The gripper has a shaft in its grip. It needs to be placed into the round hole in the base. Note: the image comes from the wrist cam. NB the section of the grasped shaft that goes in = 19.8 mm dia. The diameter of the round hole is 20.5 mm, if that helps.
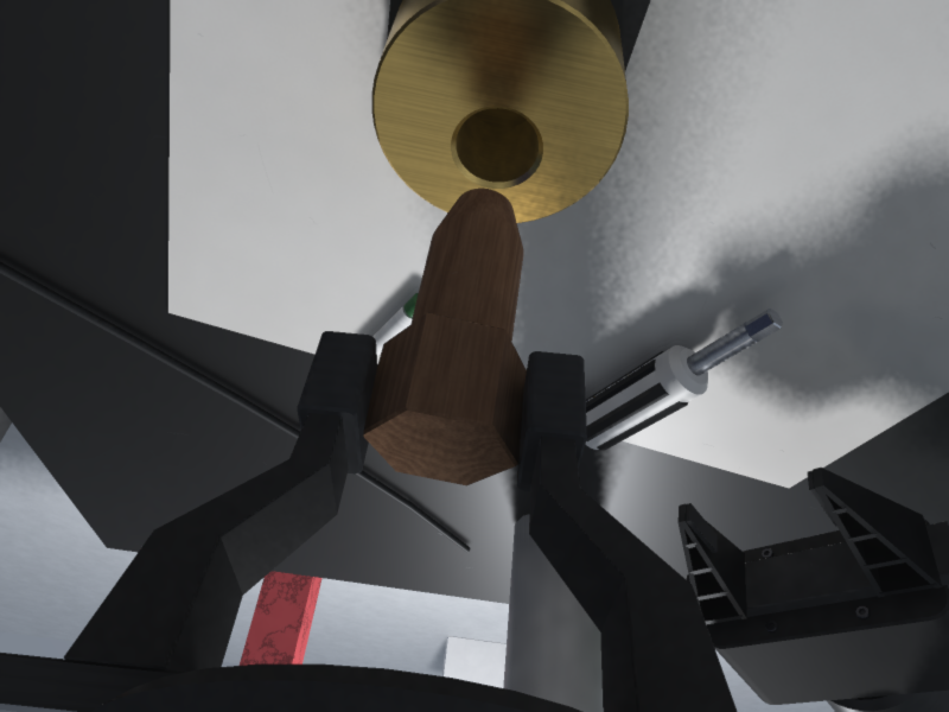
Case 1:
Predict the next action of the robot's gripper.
Swing the shaft's tail end 3 deg to the right and 7 deg toward the viewer, pivoting on its tip. Move the shaft 0.0012 m to the right. Then push it straight in.
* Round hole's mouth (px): (496, 149)
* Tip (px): (484, 211)
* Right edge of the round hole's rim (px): (538, 154)
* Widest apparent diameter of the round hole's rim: 83 px
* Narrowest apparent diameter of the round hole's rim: 74 px
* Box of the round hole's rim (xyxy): [455, 111, 538, 184]
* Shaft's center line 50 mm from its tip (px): (448, 402)
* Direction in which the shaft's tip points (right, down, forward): [0.14, -0.81, 0.57]
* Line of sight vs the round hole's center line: 32 deg
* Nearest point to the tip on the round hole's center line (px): (489, 212)
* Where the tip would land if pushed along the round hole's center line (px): (492, 147)
